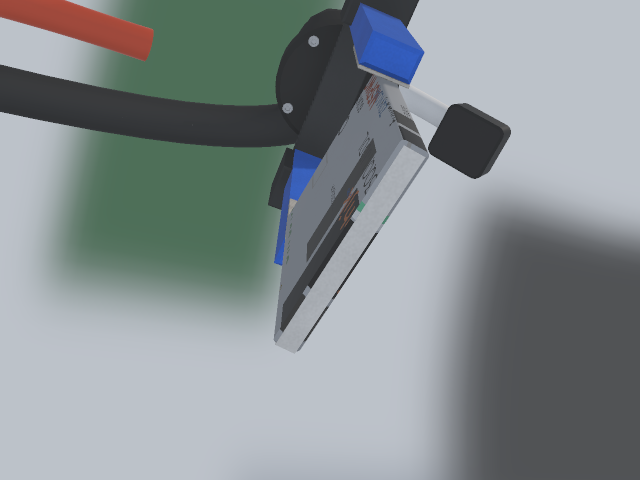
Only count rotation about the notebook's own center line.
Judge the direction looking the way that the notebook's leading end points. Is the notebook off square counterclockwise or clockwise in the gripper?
Counterclockwise

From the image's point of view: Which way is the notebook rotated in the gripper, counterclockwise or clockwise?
Clockwise

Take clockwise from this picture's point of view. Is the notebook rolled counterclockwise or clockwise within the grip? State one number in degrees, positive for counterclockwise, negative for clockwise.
-7
